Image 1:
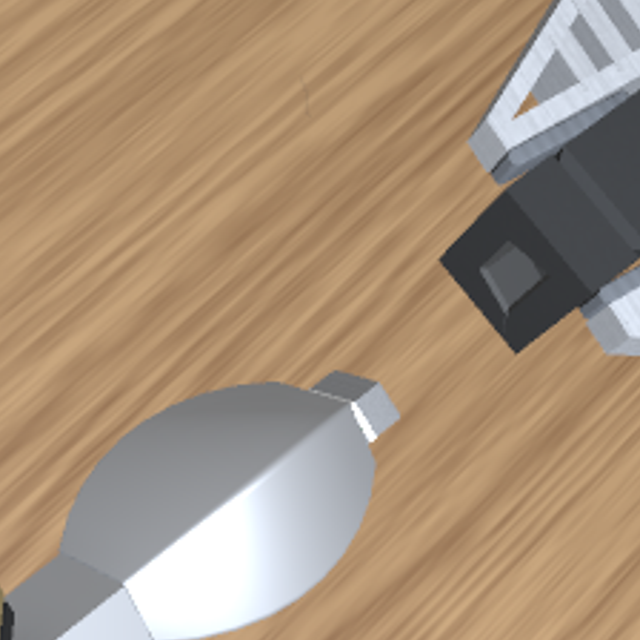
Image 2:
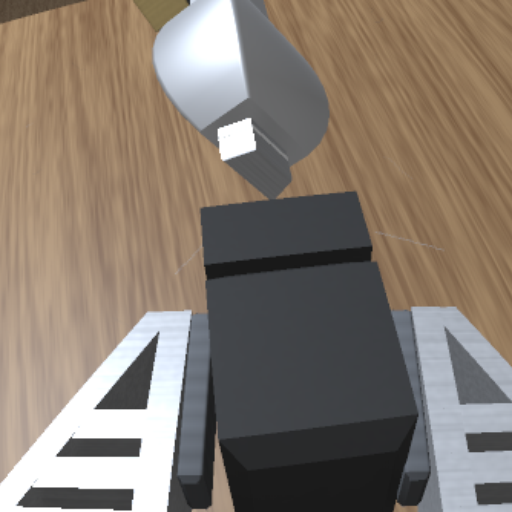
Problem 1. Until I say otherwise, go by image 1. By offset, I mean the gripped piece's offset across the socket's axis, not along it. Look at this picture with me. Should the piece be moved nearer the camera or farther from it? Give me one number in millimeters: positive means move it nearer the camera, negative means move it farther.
+3 mm

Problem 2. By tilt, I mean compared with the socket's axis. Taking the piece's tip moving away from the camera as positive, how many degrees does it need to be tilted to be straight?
-3°

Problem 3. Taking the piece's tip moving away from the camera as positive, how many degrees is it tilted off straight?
3°

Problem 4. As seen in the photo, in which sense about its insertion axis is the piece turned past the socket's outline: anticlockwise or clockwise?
clockwise

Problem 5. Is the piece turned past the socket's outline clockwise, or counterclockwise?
clockwise
